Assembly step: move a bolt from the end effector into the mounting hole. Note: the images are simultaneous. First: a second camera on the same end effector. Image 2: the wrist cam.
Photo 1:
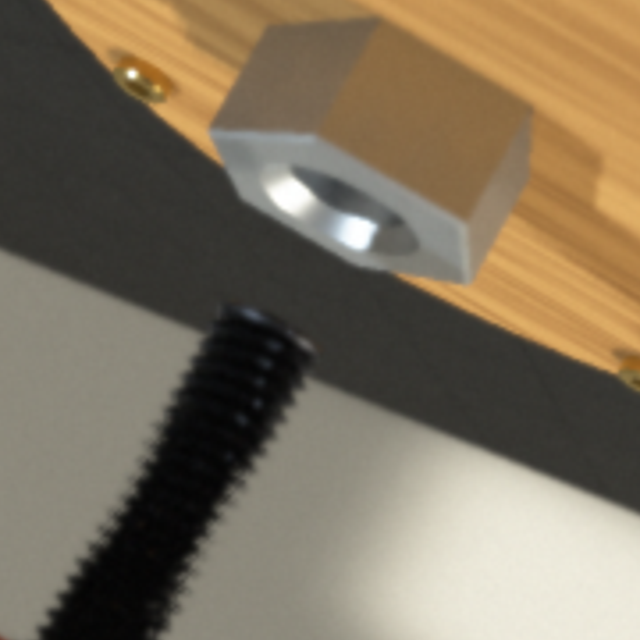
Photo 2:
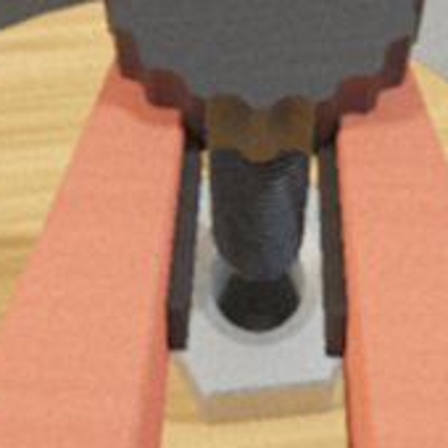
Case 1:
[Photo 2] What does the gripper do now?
It's lined up and straight, so guide it straight in.
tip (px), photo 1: x=272, y=327
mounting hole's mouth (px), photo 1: x=337, y=211
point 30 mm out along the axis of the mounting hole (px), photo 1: x=162, y=523
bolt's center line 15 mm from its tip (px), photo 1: x=184, y=484
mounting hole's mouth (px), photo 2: x=257, y=272
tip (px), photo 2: x=258, y=231
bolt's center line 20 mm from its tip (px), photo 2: x=260, y=141
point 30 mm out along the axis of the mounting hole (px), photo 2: x=260, y=148
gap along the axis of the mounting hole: 11 mm
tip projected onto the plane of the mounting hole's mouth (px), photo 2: x=257, y=272
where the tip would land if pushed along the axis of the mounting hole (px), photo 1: x=337, y=211
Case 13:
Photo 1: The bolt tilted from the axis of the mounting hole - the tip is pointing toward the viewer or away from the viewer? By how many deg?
0 degrees
